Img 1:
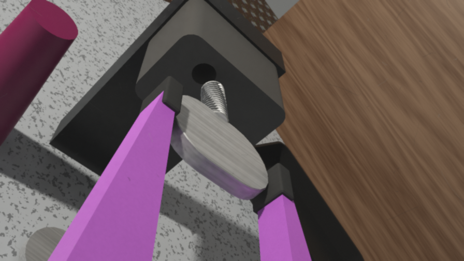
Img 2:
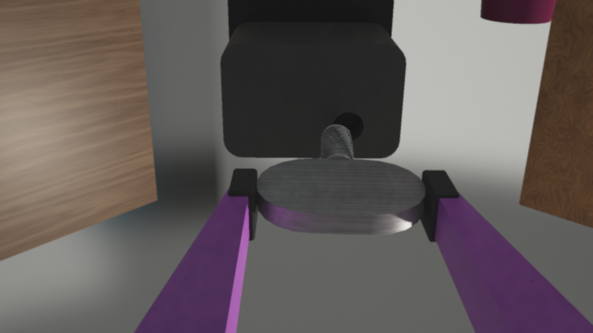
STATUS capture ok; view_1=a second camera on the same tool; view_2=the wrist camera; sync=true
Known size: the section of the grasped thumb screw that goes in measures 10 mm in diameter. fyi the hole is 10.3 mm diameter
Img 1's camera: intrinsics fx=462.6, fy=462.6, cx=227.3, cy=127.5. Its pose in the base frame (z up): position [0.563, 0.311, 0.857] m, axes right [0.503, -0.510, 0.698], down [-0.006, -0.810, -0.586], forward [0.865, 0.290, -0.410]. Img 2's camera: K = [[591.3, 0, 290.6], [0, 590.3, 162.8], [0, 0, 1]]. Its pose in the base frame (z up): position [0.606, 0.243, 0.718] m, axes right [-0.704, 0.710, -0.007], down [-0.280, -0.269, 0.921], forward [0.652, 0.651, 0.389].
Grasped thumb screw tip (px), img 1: (212, 90)
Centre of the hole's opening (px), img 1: (204, 74)
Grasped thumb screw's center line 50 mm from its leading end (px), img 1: (219, 170)
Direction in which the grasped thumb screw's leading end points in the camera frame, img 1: [-0.07, -0.57, 0.82]
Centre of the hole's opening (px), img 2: (348, 126)
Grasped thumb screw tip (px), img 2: (336, 137)
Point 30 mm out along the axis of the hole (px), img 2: (356, 161)
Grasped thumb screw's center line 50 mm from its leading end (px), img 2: (341, 217)
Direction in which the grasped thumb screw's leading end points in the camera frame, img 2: [0.04, -0.44, 0.90]
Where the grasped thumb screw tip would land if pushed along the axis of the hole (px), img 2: (334, 128)
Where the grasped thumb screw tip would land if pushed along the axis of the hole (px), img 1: (213, 80)
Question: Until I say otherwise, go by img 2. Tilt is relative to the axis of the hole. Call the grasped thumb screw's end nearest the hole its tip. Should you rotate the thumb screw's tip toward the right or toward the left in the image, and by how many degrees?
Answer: Toward the left, 2.8°
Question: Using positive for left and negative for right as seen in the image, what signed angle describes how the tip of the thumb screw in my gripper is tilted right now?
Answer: -2.8°
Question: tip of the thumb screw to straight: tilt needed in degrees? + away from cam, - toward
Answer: +2.4°
